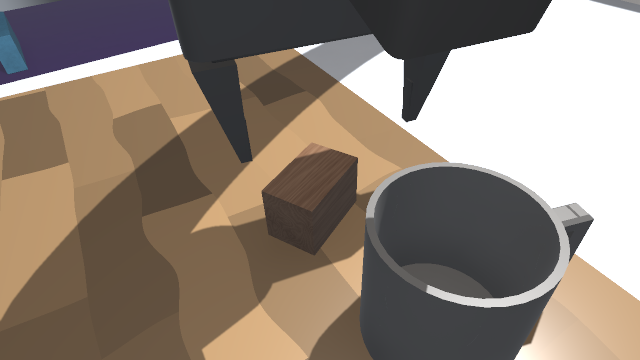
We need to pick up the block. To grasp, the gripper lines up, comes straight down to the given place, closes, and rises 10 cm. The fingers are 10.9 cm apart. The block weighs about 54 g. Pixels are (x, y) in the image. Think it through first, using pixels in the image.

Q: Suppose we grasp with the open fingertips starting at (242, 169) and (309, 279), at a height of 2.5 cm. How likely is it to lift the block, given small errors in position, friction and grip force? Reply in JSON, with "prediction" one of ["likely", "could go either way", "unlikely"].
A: Way in: clear.
The fingers overlap it by 1.6 cm from their tips.
They meet a corner or a slope.
That's too steep for friction to hold.
Answer: {"prediction": "unlikely"}
